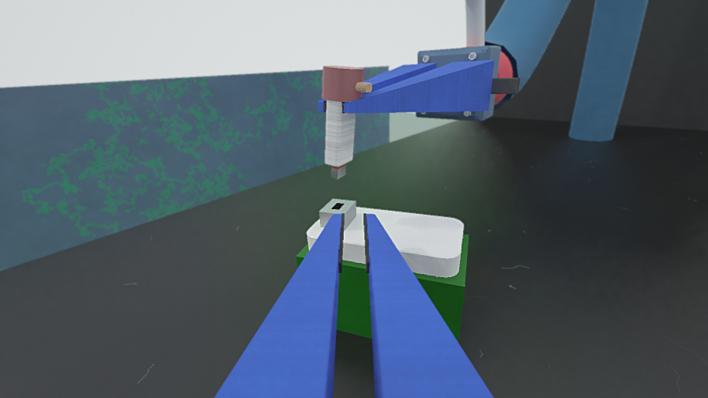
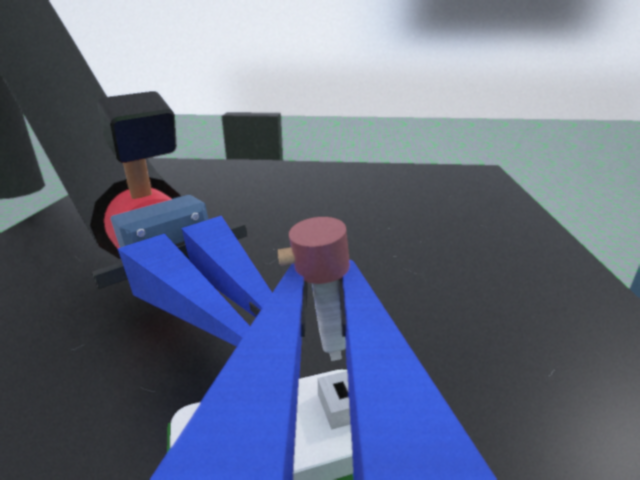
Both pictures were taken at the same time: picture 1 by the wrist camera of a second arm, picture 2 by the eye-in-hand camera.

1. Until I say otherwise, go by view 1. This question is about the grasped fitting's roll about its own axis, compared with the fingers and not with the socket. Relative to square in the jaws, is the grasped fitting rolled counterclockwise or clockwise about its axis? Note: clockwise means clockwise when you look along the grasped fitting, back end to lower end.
counterclockwise

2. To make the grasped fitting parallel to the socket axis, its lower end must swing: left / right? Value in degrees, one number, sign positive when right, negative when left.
6

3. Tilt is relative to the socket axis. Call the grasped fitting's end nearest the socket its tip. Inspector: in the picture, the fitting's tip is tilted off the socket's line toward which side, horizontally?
Left

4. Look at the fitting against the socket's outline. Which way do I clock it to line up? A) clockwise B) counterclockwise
B

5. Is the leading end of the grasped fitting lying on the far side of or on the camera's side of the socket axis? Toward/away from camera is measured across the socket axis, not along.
camera's side

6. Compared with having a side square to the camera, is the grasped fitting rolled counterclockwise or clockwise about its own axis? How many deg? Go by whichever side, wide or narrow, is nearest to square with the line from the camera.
Unclear from this view: probably between 37° clockwise and 5° clockwise. I'd look again from closer, or from another side.

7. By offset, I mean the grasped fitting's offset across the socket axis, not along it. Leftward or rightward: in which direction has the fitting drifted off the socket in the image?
Rightward

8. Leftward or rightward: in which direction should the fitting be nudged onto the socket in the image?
Leftward

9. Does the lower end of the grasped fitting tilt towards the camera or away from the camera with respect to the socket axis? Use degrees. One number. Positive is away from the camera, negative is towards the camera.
3

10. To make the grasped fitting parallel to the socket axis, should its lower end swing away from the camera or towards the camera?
towards

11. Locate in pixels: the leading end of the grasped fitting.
(338, 176)

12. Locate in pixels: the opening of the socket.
(338, 206)

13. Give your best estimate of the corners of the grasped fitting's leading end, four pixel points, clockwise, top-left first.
(331, 177), (339, 173), (345, 175), (337, 179)

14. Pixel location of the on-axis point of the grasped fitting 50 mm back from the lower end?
(343, 70)

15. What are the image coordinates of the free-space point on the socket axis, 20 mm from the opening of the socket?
(335, 170)

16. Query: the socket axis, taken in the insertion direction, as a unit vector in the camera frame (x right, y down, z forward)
[0.05, 0.92, 0.39]

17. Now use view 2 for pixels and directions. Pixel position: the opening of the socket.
(341, 390)

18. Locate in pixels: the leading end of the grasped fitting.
(334, 352)

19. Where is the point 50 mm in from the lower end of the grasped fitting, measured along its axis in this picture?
(317, 234)

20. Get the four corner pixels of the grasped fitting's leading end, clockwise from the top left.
(328, 346), (338, 344), (341, 359), (331, 361)

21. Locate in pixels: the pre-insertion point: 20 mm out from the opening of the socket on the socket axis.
(342, 350)

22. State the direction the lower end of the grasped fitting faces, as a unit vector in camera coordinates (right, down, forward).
[0.12, 0.87, 0.48]

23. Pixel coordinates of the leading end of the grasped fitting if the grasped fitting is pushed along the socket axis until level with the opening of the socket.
(334, 387)

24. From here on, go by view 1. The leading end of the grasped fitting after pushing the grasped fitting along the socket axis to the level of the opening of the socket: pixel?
(340, 208)
